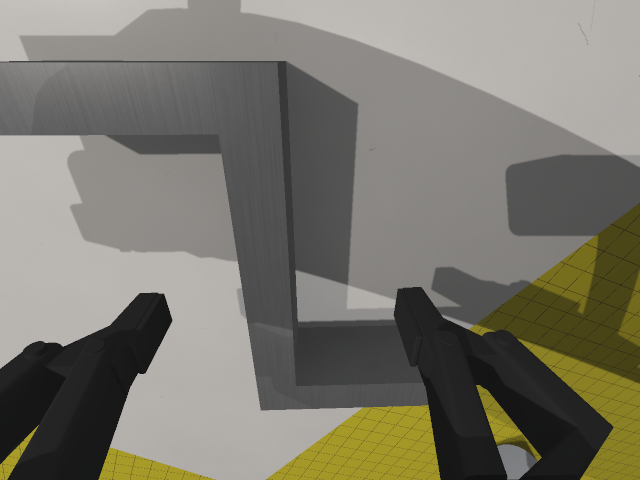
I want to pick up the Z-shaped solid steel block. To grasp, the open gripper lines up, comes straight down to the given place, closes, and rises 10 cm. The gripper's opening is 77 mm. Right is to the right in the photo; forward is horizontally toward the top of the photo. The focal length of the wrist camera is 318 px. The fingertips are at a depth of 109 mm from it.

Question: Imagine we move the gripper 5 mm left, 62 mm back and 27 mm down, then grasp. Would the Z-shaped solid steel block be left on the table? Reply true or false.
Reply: true

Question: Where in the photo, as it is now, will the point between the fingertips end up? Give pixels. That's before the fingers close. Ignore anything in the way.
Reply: (283, 361)
